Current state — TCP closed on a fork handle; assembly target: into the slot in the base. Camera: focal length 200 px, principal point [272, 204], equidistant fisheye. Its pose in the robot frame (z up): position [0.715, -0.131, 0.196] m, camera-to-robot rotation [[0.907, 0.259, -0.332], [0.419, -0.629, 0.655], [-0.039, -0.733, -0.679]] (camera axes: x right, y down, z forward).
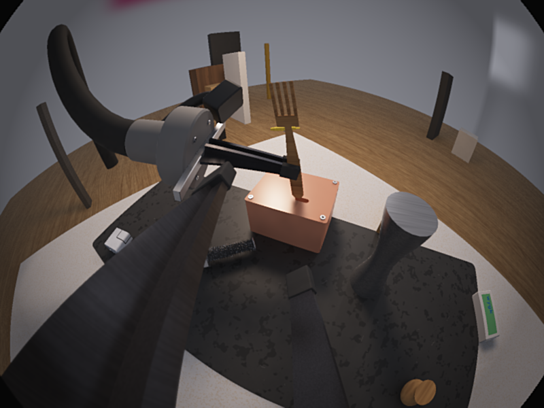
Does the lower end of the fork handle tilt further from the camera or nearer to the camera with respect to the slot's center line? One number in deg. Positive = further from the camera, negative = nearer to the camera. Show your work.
If it were straight, the fork handle would be seen about 49° from end-on
It's seen about 47° from end-on
Its top leans 49 - 47 = 2° nearer to the camera, so its lower end points further from the camera
=> 2
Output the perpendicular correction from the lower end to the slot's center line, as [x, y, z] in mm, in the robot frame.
[4.4, 0.0, 0.0]
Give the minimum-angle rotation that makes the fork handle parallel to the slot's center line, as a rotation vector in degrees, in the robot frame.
[-5, 7, 0]
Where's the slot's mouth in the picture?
[301, 199]
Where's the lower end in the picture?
[298, 197]
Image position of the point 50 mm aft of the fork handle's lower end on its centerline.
[292, 157]
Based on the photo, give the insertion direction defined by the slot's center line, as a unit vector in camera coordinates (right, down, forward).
[0.04, 0.73, 0.68]
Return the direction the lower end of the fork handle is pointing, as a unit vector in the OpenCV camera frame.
[0.18, 0.70, 0.69]
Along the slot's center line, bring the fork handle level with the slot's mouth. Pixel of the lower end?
[298, 198]
